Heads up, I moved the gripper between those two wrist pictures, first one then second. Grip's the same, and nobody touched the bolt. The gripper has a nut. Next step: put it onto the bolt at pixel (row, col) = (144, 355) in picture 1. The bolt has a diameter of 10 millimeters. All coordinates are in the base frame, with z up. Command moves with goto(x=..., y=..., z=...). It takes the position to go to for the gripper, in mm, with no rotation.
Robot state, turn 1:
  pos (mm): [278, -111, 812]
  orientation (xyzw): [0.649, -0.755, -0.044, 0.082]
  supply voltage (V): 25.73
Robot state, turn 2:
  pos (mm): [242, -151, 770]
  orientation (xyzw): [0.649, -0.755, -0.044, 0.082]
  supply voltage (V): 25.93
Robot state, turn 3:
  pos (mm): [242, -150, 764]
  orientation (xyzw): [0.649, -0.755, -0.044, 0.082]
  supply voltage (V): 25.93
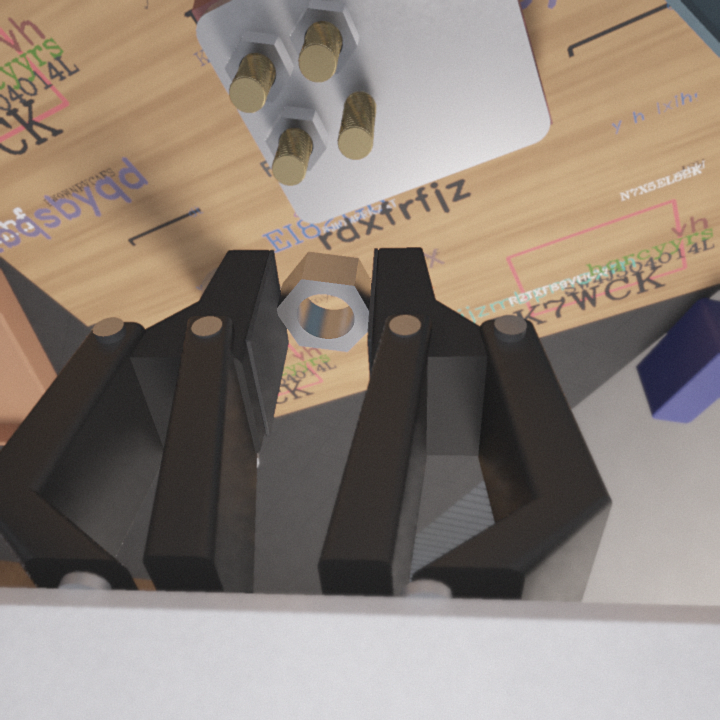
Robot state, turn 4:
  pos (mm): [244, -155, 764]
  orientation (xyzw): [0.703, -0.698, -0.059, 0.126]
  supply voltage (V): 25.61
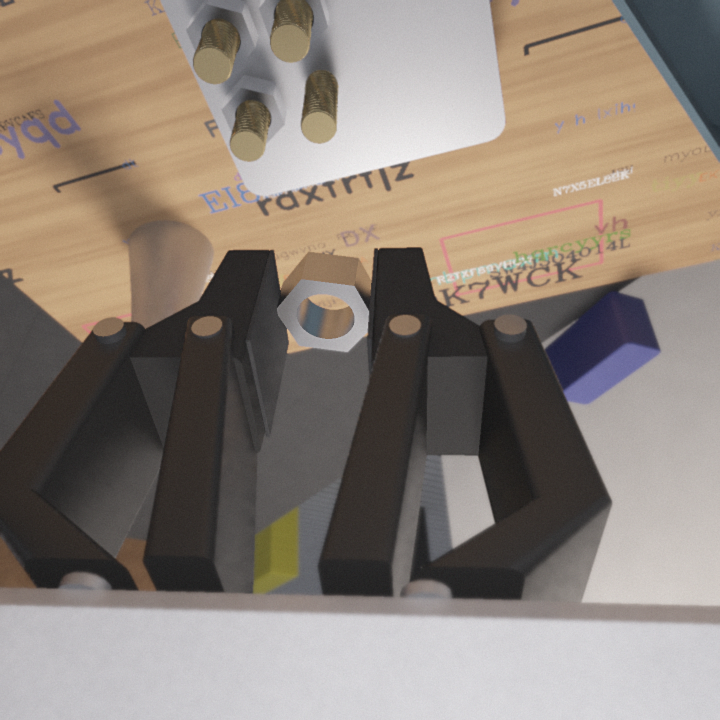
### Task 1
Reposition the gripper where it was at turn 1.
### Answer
goto(x=278, y=-111, z=812)
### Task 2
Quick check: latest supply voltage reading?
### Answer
25.61 V
